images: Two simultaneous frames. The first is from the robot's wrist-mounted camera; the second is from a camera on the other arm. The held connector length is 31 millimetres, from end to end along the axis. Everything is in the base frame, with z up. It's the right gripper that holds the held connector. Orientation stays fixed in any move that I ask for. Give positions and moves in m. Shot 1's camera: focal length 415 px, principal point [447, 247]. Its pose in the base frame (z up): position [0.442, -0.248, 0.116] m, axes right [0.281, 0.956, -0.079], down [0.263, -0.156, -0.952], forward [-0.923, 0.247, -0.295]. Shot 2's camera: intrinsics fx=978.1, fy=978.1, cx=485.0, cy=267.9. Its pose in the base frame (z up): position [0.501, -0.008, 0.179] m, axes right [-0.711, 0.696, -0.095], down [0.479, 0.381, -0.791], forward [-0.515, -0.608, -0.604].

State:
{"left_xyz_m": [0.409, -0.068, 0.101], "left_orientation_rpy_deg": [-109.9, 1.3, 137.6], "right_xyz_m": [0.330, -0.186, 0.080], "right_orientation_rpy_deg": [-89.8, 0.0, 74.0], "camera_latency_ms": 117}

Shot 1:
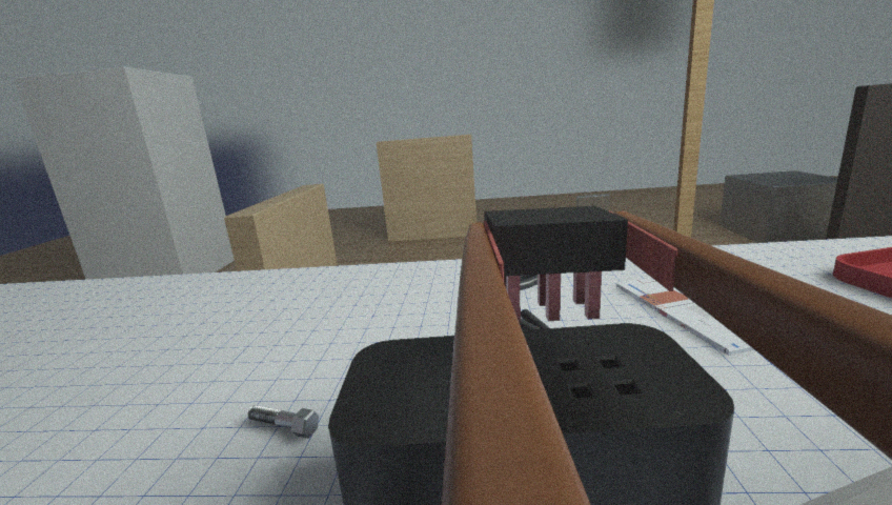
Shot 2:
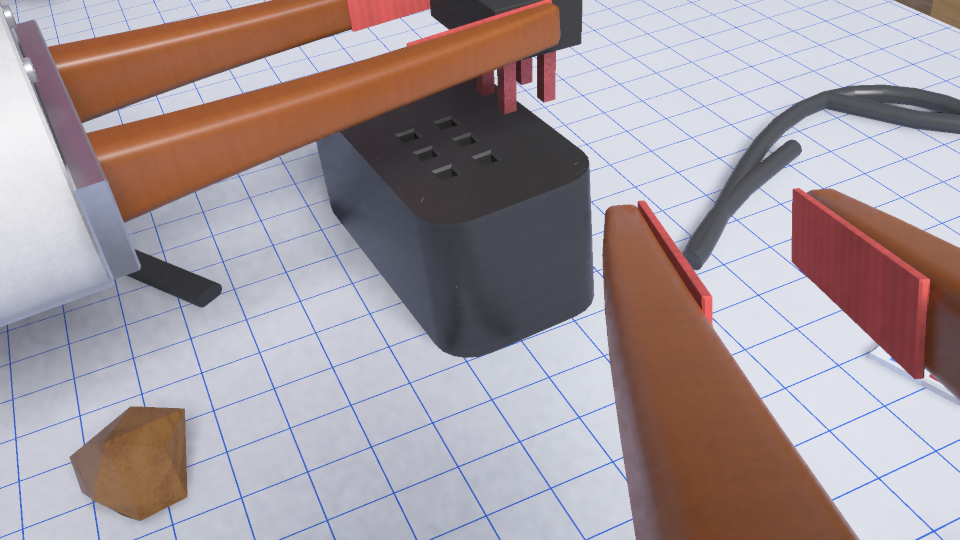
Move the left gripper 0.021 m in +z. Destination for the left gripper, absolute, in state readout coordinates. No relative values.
[0.409, -0.068, 0.122]
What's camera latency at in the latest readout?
117 ms
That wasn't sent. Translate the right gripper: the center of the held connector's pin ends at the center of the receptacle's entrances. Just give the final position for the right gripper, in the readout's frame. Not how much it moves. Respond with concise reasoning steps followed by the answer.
Now at [0.330, -0.186, 0.080]
Move by [0.020, -0.003, -0.011]
x: 0.330 + 0.020 = 0.350
y: -0.186 - 0.003 = -0.189
z: 0.080 - 0.011 = 0.069
=> [0.350, -0.189, 0.069]
